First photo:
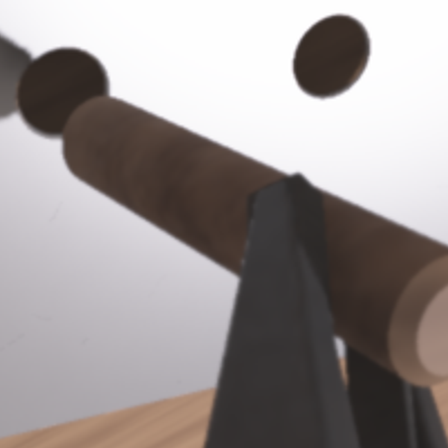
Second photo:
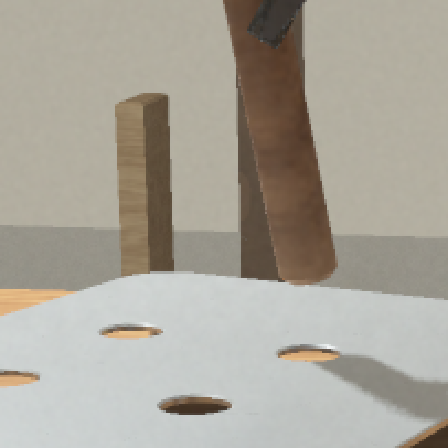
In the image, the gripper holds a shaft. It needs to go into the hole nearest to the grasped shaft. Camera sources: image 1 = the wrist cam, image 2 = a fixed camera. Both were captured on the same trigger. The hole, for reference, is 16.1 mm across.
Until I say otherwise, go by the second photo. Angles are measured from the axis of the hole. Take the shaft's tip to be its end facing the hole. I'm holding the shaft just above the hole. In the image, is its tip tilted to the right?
Yes

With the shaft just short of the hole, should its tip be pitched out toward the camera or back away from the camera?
Out toward the camera

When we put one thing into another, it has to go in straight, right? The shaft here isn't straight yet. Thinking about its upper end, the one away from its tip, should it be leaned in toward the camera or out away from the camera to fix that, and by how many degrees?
Out away from the camera, 4 degrees.

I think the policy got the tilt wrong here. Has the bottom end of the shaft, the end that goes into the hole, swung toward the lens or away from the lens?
away
